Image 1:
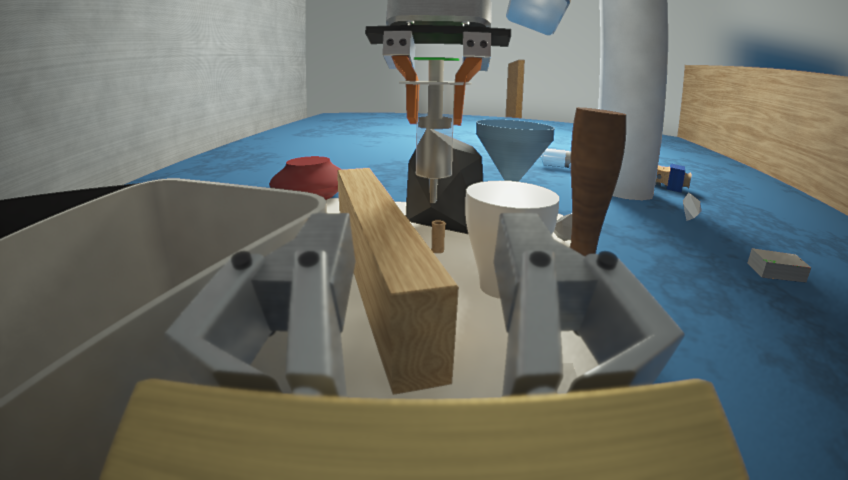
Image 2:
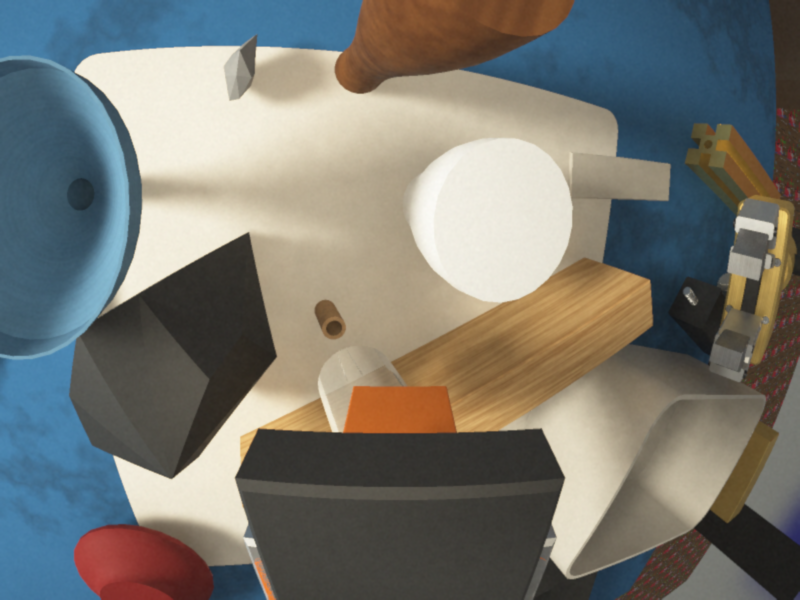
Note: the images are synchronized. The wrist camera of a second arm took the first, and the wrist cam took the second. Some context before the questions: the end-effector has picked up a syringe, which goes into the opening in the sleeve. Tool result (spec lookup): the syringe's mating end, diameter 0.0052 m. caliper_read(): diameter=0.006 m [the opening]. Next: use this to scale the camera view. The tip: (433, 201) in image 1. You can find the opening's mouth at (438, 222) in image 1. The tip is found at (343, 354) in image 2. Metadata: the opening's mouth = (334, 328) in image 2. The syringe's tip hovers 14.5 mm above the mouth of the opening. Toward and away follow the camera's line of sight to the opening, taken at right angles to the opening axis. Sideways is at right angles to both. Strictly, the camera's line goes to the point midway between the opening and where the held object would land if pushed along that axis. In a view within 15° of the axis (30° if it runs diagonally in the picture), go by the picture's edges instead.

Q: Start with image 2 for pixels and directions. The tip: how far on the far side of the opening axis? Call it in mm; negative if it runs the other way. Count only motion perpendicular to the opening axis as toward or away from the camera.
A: 3.9
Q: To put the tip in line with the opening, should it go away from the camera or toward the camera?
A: toward
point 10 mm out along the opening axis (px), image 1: (439, 208)
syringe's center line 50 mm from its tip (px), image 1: (434, 126)
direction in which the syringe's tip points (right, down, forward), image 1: [-0.02, 0.92, 0.40]
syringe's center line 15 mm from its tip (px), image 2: (353, 374)
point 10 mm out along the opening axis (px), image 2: (339, 338)
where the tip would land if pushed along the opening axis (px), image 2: (335, 338)
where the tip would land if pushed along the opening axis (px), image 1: (432, 222)
